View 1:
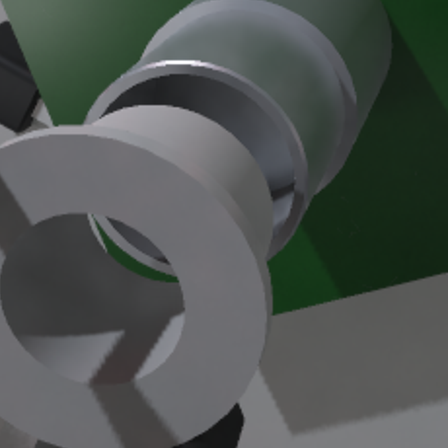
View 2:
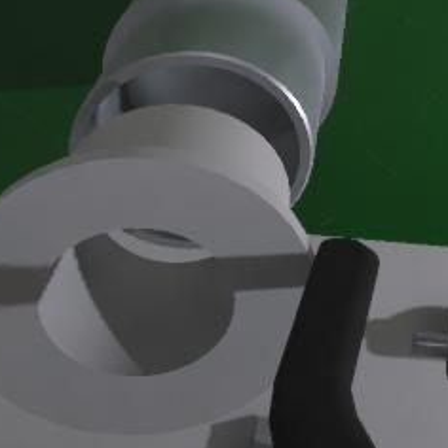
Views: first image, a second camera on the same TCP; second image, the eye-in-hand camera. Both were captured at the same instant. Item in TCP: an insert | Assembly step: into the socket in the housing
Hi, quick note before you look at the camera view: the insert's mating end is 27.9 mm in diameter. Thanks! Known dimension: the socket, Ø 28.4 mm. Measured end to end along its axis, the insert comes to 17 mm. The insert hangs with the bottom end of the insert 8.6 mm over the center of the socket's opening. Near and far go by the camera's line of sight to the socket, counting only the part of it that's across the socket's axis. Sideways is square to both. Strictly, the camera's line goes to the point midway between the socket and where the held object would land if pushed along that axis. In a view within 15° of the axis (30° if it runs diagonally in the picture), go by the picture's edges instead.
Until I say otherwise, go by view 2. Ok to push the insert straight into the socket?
Yes. It's lined up and straight, so guide it straight in.

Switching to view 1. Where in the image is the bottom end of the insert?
(164, 209)

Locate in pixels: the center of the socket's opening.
(190, 174)

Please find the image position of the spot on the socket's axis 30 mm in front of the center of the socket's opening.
(68, 325)

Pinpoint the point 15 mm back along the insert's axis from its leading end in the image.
(103, 285)

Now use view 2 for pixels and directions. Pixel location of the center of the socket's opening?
(193, 155)

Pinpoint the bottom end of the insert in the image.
(177, 198)

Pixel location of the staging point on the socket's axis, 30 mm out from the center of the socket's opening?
(129, 332)

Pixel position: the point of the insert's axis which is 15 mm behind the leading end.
(144, 287)

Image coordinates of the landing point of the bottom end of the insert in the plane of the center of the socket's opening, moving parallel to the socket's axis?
(192, 157)

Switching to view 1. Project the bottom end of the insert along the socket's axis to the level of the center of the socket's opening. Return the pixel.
(192, 174)
